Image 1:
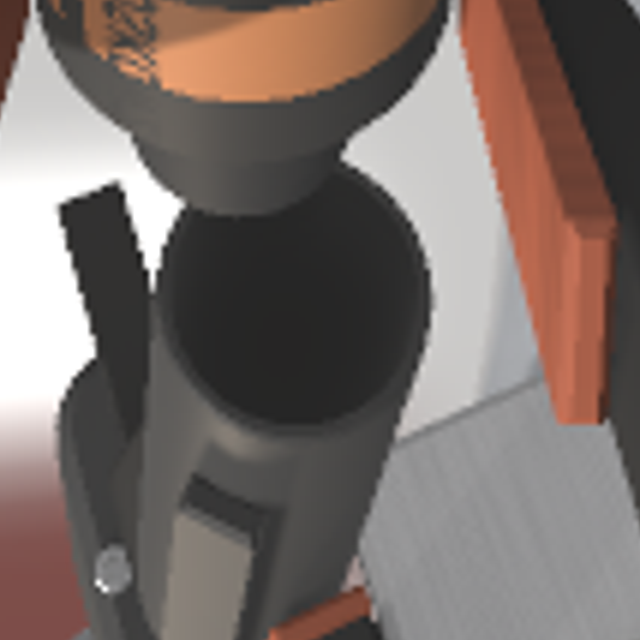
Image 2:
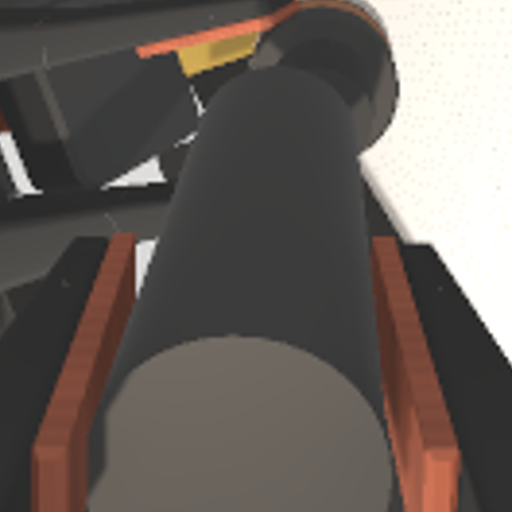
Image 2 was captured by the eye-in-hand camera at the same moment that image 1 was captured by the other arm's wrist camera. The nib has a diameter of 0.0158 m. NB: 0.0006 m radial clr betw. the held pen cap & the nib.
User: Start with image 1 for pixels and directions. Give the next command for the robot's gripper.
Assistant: Swing the held pen cap's back end 3° right, pivoting on its leading end. Move the held pen cap 4.1 mm left and 3.6 mm to the far side. Then guide it straight on.
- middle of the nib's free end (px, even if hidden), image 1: [239, 178]
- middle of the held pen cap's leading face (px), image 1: [294, 285]
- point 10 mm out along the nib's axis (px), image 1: [238, 244]
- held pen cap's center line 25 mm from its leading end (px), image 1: [267, 423]
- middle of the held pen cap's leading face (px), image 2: [277, 143]
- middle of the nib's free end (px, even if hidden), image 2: [319, 143]
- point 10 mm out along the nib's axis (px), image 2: [318, 170]
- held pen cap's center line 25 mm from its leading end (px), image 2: [265, 239]
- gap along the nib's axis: 7.4 mm
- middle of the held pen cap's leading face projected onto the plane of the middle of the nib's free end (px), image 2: [280, 124]
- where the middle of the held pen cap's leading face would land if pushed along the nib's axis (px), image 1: [298, 237]

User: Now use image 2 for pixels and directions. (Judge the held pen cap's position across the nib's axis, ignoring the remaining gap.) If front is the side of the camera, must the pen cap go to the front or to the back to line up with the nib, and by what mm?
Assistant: To the back, 1.9 mm.

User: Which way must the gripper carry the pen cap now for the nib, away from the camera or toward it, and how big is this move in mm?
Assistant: Away from the camera, 1.9 mm.

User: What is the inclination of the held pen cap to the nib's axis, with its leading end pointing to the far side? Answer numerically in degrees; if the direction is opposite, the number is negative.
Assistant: -3

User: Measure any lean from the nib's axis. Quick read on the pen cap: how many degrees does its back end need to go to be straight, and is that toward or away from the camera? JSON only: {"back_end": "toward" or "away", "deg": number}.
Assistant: {"back_end": "toward", "deg": 3}
